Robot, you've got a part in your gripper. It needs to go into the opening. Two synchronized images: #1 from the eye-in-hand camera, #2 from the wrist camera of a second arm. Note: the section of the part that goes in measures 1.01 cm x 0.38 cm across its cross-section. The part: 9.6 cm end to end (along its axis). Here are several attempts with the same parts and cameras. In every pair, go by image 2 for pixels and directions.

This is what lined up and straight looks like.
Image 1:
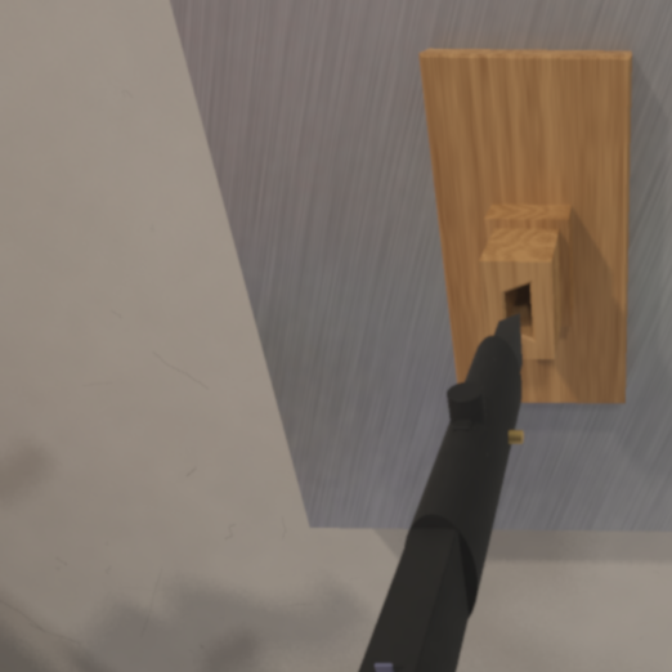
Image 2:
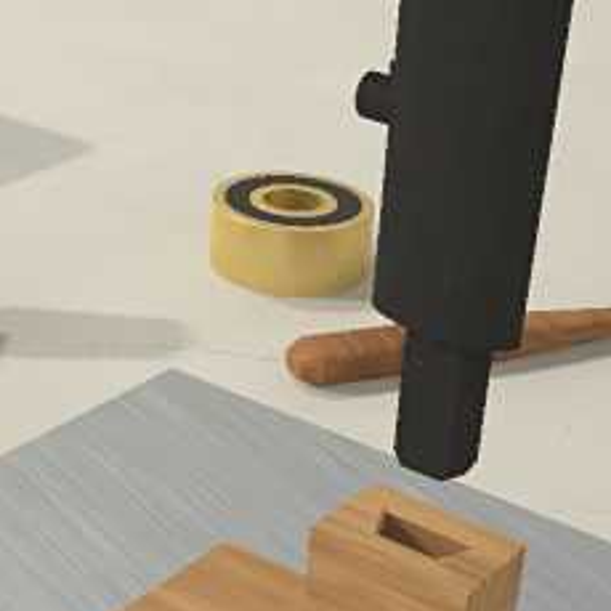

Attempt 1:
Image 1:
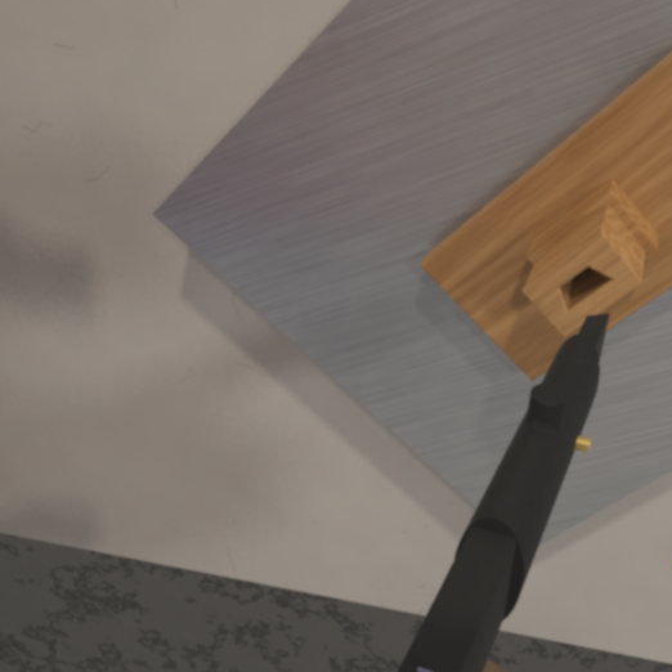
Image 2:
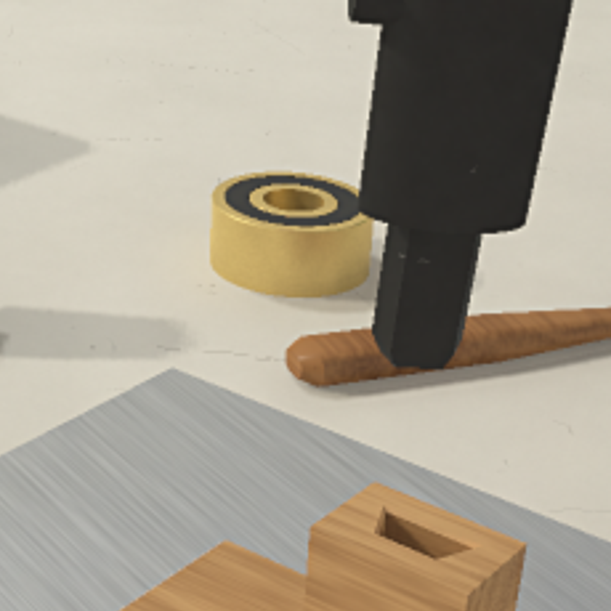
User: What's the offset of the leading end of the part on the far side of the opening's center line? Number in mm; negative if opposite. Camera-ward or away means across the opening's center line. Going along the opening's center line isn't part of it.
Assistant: 4
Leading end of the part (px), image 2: [416, 361]

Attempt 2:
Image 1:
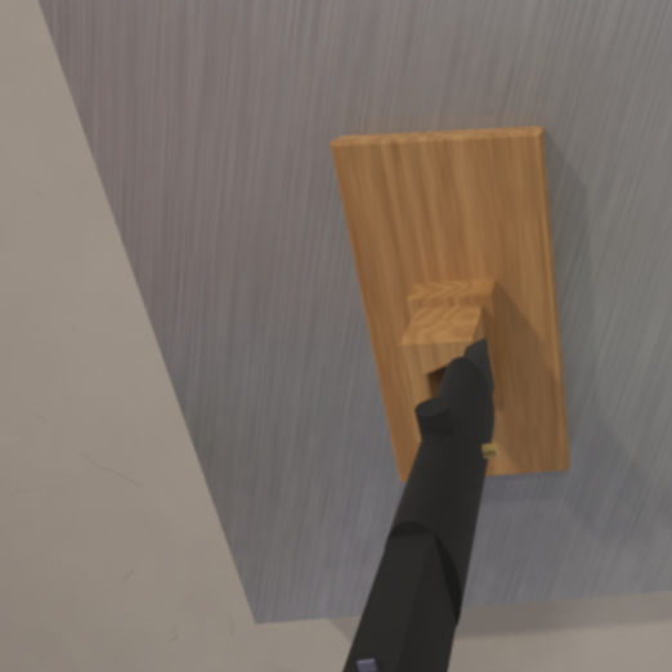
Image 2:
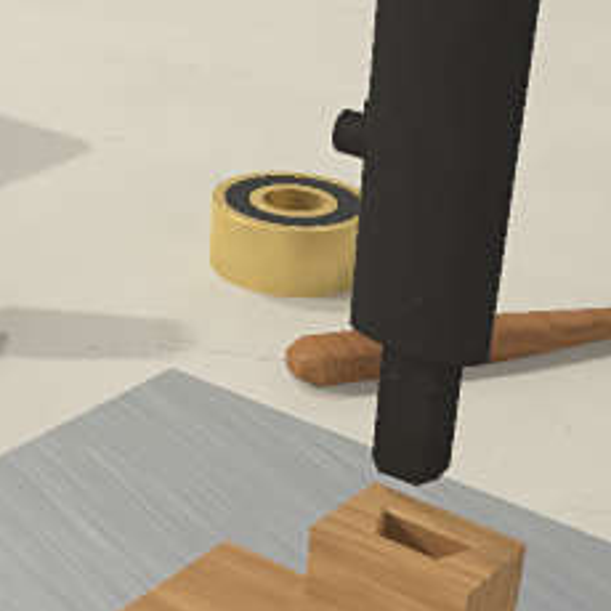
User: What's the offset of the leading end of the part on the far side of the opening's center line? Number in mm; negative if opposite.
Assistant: 11
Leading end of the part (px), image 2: [403, 474]

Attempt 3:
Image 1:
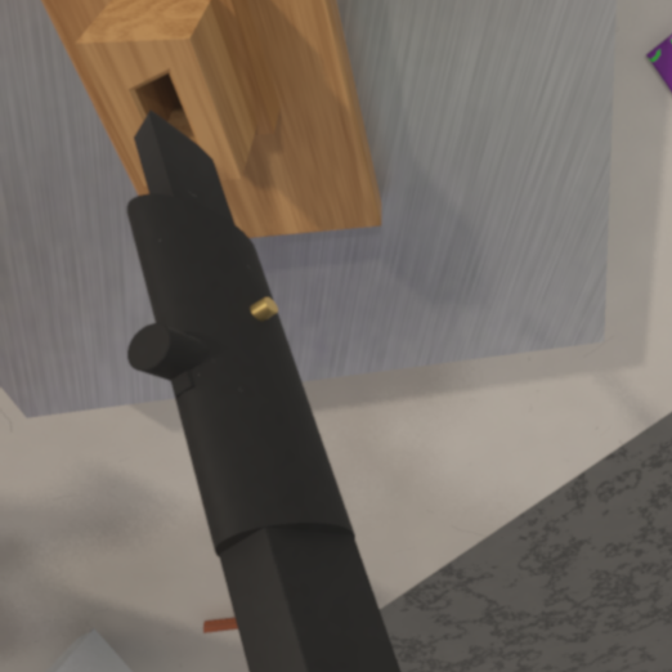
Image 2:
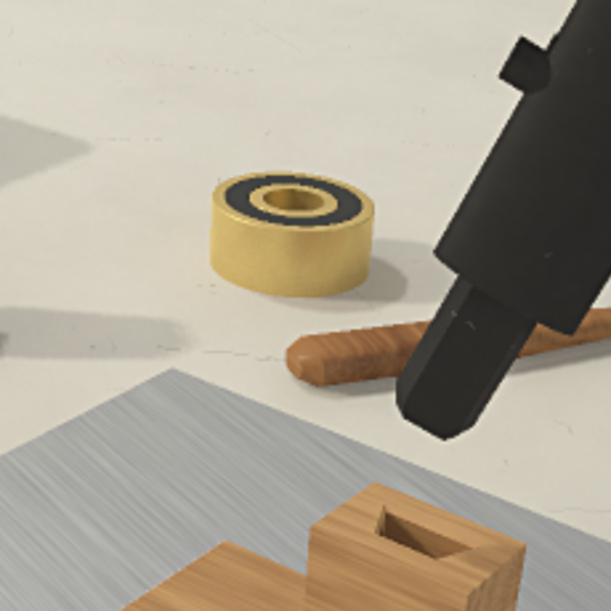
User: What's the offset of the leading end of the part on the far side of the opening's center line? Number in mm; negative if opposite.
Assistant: 5
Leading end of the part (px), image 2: [424, 425]

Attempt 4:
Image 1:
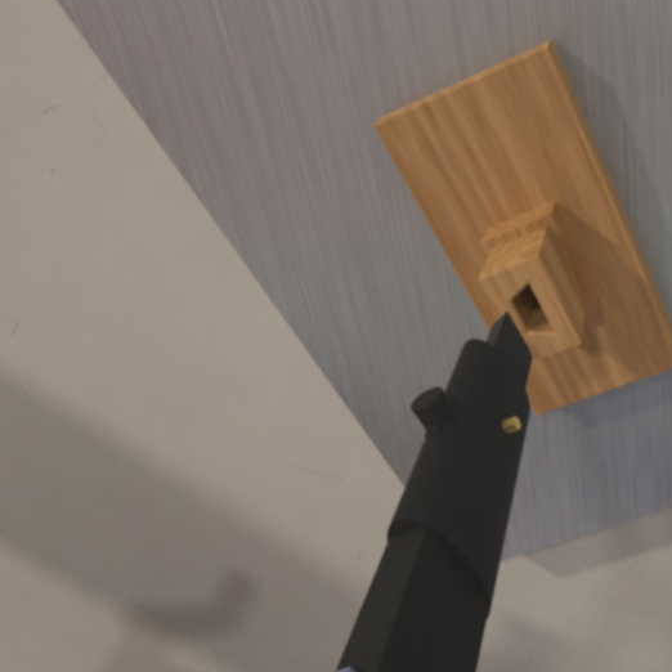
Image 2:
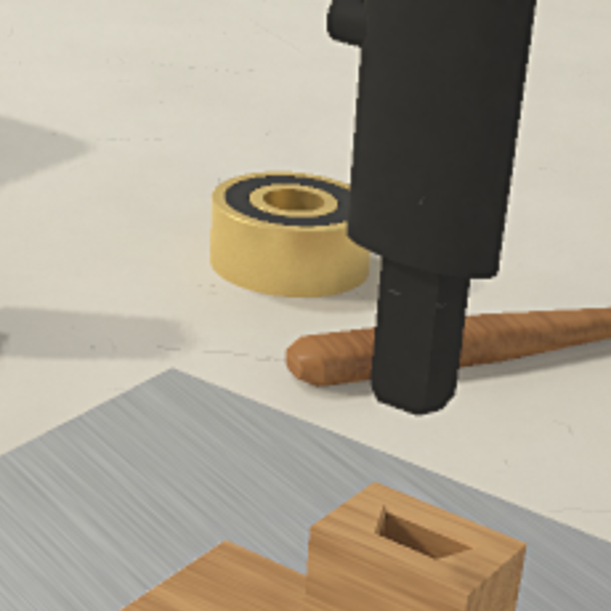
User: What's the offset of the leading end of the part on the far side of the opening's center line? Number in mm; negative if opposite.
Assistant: 2
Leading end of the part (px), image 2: [404, 404]

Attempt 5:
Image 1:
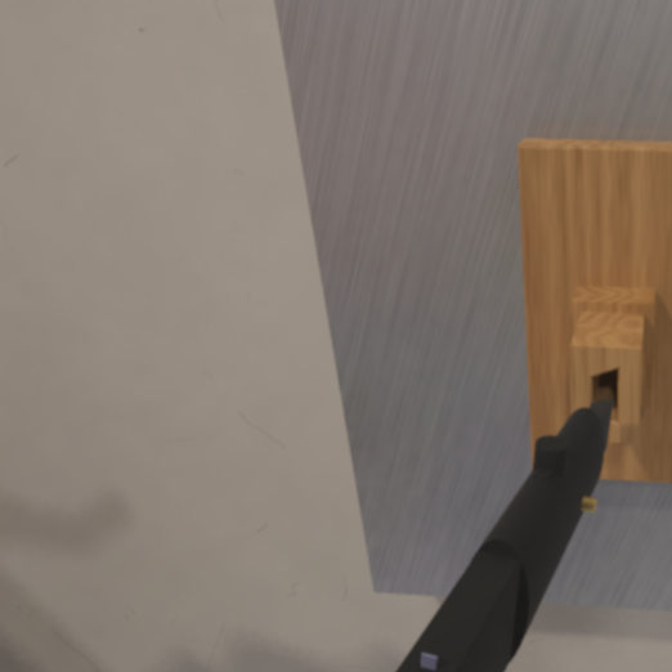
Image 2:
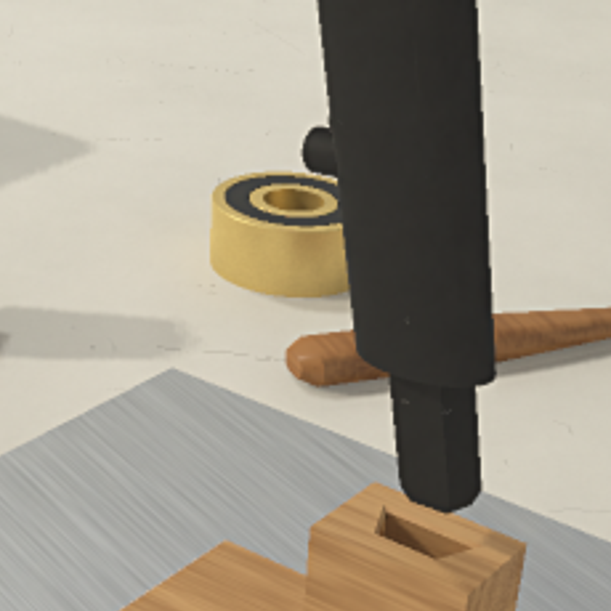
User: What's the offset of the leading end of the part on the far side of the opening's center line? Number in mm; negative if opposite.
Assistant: -1
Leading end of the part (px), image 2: [436, 501]
